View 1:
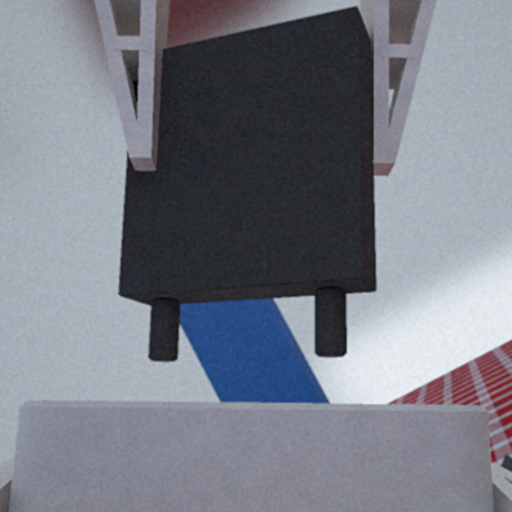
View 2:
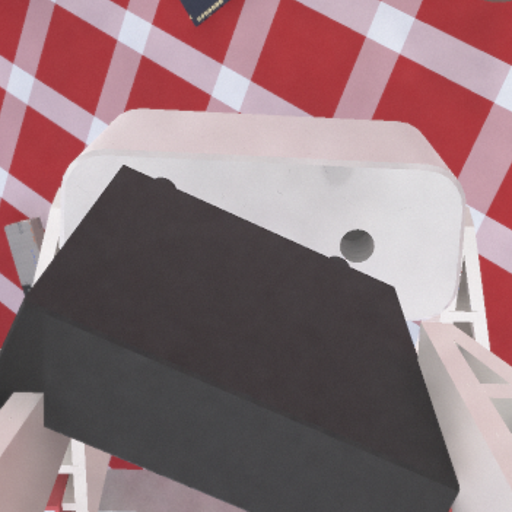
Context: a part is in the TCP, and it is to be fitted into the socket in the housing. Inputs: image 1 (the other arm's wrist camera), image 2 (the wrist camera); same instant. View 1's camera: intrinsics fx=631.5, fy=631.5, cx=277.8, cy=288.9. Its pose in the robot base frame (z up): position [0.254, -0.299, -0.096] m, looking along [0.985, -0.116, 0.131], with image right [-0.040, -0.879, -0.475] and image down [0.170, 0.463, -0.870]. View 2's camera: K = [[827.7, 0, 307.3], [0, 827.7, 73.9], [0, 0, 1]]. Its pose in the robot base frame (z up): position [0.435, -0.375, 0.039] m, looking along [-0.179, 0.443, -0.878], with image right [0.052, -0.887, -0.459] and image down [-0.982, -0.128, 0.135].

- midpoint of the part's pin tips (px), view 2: (248, 231)
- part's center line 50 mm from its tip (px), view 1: (247, 122)
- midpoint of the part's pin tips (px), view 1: (242, 358)
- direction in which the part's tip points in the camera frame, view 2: [-0.03, -0.15, 0.99]
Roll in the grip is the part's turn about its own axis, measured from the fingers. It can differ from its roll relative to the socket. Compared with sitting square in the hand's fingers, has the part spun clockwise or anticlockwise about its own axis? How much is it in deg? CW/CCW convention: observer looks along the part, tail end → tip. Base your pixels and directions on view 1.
clockwise, 23°
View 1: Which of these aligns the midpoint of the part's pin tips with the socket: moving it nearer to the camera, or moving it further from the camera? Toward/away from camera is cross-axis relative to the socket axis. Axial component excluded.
nearer
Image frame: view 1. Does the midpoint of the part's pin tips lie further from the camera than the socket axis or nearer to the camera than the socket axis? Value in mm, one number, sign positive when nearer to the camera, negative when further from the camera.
-5.1
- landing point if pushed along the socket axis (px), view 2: (250, 216)
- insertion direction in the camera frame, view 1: [-0.01, 0.98, -0.20]
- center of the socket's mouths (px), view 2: (267, 242)
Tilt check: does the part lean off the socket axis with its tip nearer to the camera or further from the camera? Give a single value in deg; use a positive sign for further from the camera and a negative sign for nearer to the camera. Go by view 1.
0
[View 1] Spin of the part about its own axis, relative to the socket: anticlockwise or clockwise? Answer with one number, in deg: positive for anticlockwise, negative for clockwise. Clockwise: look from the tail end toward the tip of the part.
-23
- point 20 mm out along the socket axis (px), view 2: (265, 281)
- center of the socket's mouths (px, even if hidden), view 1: (260, 404)
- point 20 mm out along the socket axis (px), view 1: (262, 298)
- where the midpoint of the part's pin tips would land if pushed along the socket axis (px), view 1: (241, 405)
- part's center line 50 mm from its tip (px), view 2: (233, 363)
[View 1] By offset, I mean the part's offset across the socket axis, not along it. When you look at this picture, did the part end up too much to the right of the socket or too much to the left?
left
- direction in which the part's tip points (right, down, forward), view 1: [-0.01, 0.98, -0.20]
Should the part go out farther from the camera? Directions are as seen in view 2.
Yes
